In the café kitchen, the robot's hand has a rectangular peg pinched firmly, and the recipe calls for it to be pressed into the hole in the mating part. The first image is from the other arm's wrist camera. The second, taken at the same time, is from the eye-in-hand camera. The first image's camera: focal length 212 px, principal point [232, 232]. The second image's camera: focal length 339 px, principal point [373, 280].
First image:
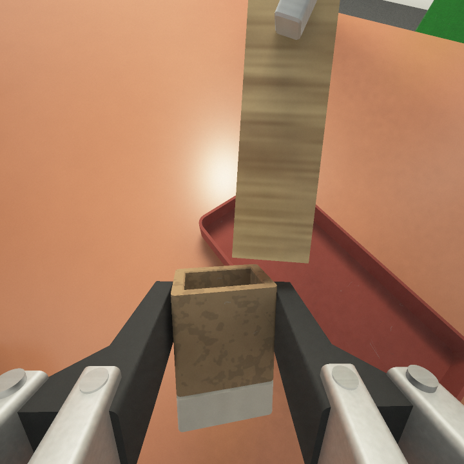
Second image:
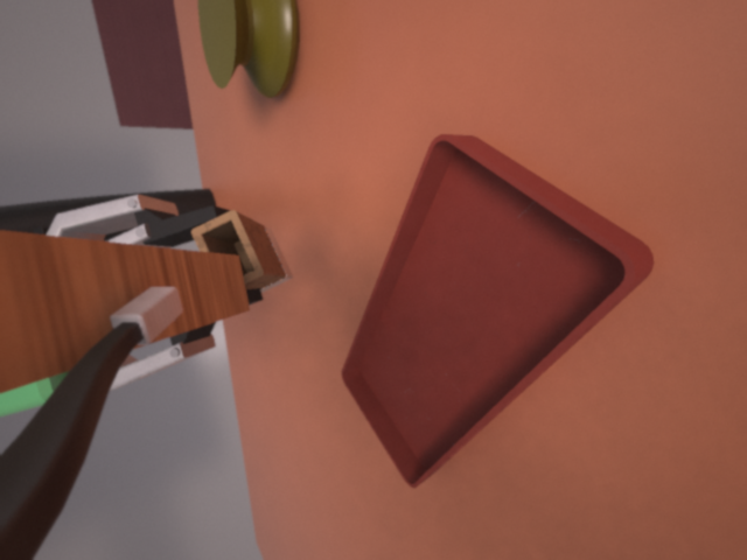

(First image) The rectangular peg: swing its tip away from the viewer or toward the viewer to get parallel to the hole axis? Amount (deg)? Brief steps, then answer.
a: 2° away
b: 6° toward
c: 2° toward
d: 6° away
If it were straight, the rectangular peg would be seen about 74° from end-on
It's seen about 76° from end-on
Its tail end leans 76 - 74 = 2° away from the viewer, so its tip points toward the viewer
=> a
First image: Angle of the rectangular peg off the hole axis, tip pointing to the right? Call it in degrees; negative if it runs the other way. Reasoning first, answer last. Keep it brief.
Tip at [267, 254]
50 mm back along its center line: [280, 106]
If it were straight, that would be at [271, 104]
The difference has a component of 9.5 px to the right
At about 3.12 px/mm, that's 9.5 / 3.12 = 3.0 mm
Its tail end leans asin(3.0 / 50) = 3° that way, so its tip points to the left
=> -3
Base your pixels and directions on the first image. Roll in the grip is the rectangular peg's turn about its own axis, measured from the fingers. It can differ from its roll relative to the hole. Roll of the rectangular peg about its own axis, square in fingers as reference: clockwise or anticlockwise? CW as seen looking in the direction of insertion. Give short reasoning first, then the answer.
Across its tip, its midline runs from [233, 252] to [302, 257]
Square in the fingers, that would run from [234, 250] to [303, 259]
So it's rolled about 10° anticlockwise
=> Anticlockwise
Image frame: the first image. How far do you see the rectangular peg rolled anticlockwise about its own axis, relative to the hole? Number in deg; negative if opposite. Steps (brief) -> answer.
Across its tip, its midline runs from [233, 252] to [302, 257]
Matched to the hole, that would run from [233, 254] to [299, 255]
So it's rolled about 15° clockwise
=> -15
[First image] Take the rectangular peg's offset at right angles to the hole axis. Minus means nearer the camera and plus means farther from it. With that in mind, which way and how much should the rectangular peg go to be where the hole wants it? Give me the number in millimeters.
-1.5 mm
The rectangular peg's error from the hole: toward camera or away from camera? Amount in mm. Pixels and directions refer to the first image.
Away from camera, 1.5 mm.
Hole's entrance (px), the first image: [221, 276]
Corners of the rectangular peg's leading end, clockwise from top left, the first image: [234, 247], [297, 252], [308, 263], [231, 257]
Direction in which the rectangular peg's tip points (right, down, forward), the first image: [-0.06, 0.99, 0.15]
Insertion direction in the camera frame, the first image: [0.00, 0.98, 0.17]
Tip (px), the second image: [228, 286]
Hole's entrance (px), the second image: [227, 252]
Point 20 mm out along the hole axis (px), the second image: [204, 247]
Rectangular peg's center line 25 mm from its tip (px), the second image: [200, 289]
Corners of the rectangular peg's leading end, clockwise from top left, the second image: [206, 261], [238, 255], [249, 310], [218, 316]
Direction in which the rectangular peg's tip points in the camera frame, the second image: [0.00, -0.03, 1.00]
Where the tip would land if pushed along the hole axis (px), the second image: [236, 286]
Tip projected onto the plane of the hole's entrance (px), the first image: [267, 276]
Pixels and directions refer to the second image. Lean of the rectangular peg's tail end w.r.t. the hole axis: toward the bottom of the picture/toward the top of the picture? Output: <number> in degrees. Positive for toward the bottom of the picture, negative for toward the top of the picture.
3
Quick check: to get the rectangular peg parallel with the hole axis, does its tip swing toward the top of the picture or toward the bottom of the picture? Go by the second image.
Down
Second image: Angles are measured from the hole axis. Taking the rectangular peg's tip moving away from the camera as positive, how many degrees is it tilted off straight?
3°
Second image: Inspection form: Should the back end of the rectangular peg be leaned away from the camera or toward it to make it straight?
The back end should be leaned 3° away from the camera.
